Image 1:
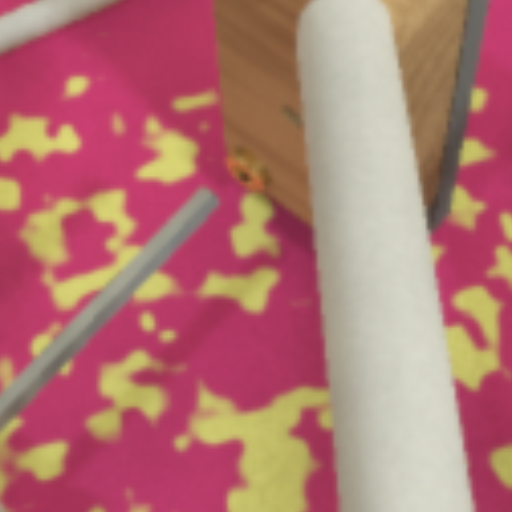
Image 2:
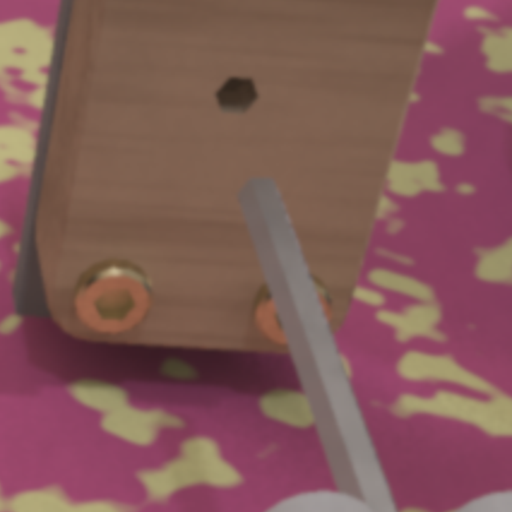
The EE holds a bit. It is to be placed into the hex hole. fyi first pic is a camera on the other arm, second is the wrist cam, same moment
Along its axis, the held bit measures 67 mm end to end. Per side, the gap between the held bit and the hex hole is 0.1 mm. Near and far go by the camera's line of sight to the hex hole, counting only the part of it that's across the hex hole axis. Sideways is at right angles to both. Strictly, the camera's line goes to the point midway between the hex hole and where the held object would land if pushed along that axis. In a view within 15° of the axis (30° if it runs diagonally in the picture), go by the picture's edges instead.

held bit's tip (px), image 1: x=211, y=195
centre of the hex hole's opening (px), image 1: x=291, y=116
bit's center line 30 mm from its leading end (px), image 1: x=34, y=377
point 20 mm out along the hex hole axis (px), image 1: x=178, y=226
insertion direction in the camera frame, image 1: [0.67, -0.62, 0.41]
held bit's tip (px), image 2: x=257, y=192
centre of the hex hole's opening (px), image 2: x=236, y=95
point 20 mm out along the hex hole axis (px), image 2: x=282, y=219
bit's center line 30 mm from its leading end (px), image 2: x=344, y=435
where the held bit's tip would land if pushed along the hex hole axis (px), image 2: x=227, y=108
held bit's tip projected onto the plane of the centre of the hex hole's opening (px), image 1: x=288, y=119

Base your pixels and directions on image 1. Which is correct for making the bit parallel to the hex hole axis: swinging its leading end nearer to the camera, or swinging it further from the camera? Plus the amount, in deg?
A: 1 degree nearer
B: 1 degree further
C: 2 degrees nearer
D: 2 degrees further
D

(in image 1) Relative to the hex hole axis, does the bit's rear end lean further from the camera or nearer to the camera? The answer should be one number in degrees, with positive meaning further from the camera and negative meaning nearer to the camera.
2

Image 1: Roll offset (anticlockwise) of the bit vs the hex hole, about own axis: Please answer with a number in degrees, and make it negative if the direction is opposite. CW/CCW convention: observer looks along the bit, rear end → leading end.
4

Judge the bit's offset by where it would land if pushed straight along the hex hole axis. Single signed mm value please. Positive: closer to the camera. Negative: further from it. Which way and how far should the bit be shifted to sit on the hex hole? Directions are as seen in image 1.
1.3

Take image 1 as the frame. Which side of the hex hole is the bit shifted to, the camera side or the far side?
The far side, 1.3 mm.

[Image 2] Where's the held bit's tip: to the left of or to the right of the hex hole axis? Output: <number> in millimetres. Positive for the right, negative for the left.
-1.0

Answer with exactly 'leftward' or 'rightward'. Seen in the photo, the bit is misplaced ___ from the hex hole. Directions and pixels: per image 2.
leftward
